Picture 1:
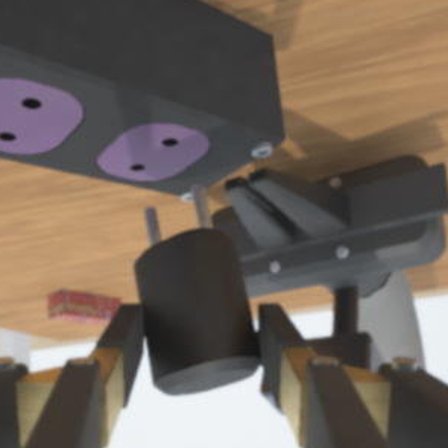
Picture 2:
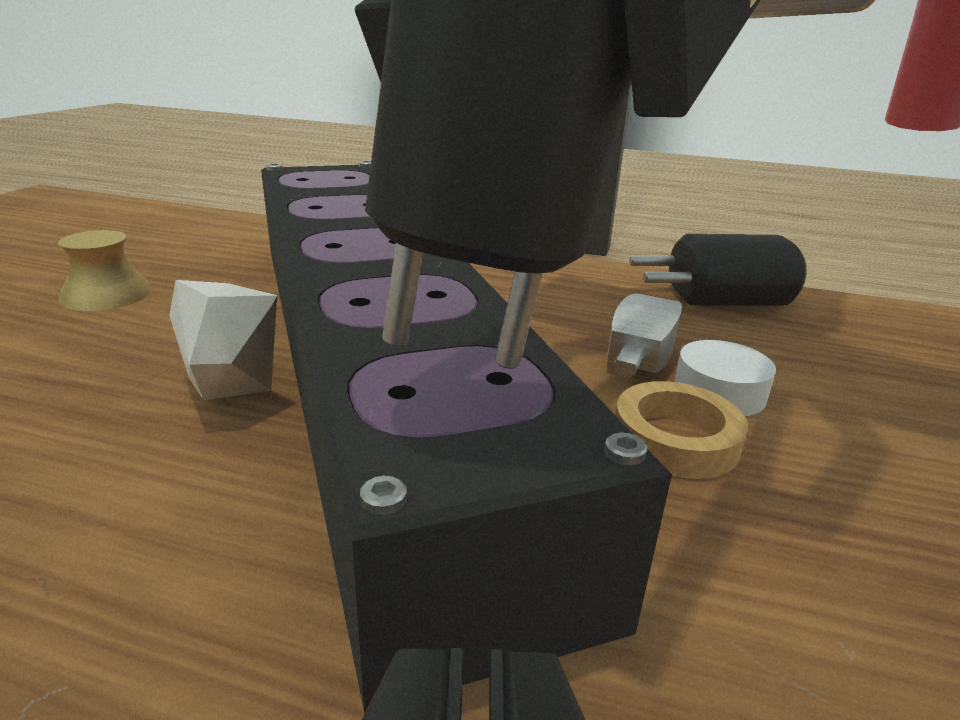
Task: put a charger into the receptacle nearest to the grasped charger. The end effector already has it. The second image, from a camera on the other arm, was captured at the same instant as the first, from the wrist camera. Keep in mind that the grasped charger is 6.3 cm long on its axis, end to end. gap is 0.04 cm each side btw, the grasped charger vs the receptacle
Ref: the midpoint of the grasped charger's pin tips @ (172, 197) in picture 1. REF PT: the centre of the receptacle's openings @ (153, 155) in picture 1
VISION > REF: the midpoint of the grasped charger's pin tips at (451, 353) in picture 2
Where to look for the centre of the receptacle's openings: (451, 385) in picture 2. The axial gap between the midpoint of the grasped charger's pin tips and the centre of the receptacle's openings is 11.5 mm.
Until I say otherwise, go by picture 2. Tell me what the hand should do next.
Swing the charger's tail end 9° left and 3° closer to the camera, pivoting on its tip. Twist it 22° counterclockwise, as seen from its tail end. Move the charger 9.0 mm farther from the camera. Then push it straight in.
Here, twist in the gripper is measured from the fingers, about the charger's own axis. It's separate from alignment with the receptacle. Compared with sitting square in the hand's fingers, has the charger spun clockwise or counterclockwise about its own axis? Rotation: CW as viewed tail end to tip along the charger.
Counterclockwise
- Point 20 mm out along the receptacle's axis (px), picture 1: (158, 215)
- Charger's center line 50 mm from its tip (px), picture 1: (201, 342)
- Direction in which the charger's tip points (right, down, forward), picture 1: [-0.18, -0.93, 0.31]
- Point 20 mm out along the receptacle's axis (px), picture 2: (454, 285)
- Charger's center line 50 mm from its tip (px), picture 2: (517, 20)
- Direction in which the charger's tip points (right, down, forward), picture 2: [-0.20, 0.89, 0.41]
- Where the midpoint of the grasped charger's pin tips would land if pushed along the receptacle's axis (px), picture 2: (449, 411)
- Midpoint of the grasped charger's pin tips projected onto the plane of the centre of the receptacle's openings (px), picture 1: (169, 165)
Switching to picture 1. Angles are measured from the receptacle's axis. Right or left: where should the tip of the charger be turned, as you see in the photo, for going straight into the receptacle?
right
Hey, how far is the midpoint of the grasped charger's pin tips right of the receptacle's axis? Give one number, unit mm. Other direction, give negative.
5.1
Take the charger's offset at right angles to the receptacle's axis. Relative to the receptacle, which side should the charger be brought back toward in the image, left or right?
Left
